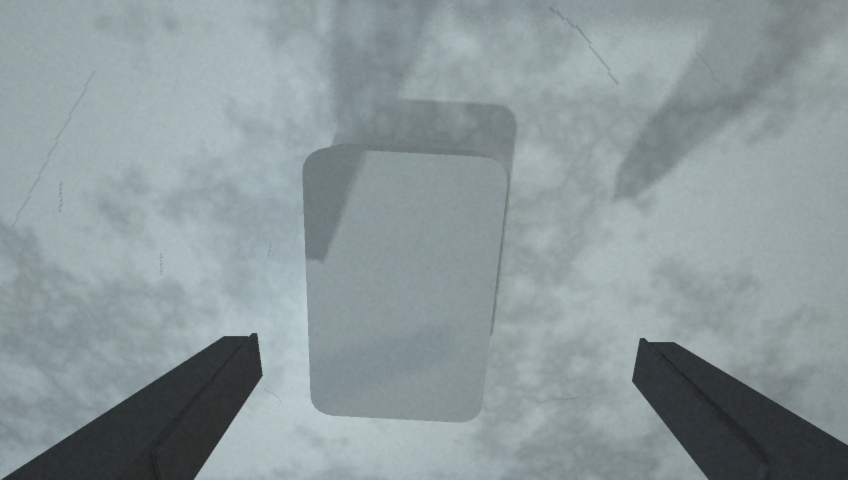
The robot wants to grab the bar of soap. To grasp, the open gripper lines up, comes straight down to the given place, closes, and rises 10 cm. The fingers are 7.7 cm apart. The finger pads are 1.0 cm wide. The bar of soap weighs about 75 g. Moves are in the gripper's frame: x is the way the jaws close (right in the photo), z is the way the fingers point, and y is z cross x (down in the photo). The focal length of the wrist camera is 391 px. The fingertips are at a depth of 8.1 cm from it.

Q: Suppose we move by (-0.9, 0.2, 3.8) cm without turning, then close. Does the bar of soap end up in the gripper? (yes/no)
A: yes
